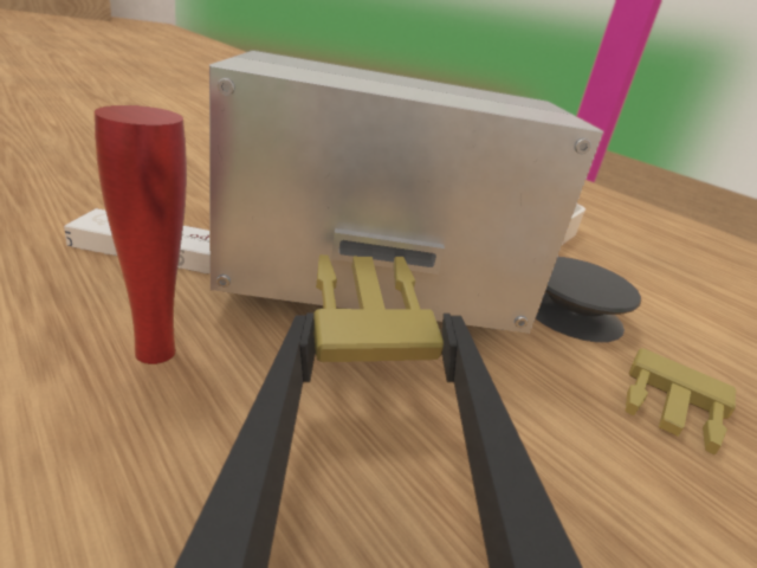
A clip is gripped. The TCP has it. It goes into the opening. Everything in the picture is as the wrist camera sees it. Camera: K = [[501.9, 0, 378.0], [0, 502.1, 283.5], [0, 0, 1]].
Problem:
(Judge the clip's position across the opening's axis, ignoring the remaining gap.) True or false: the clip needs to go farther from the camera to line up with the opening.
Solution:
False
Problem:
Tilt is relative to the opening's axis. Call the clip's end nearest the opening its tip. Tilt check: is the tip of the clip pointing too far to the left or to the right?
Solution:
left
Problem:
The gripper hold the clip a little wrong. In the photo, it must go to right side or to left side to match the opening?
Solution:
Right side
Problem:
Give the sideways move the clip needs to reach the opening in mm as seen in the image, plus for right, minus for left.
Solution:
+9 mm
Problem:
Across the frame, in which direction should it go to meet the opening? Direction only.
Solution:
right
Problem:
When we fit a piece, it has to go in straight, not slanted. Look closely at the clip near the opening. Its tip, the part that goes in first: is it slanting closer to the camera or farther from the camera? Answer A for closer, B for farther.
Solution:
A
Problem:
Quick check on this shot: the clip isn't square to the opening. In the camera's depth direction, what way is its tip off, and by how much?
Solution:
Toward the camera, 13°
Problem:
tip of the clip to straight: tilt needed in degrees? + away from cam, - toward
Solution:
+13°
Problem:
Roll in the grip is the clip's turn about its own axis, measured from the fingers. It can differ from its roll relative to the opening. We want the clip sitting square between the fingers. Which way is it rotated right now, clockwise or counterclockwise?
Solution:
Right now it's rotated clockwise, by 9°.
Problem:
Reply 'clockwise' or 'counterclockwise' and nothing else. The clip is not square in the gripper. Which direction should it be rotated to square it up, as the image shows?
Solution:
counterclockwise
